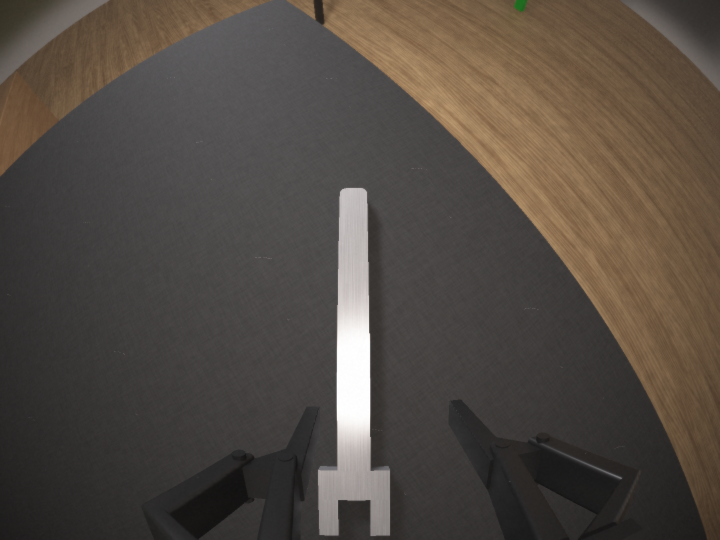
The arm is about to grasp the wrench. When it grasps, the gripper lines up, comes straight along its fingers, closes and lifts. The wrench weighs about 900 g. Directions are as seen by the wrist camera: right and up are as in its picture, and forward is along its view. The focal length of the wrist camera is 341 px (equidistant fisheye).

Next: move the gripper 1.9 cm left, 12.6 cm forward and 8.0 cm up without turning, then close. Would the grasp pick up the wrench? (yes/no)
no
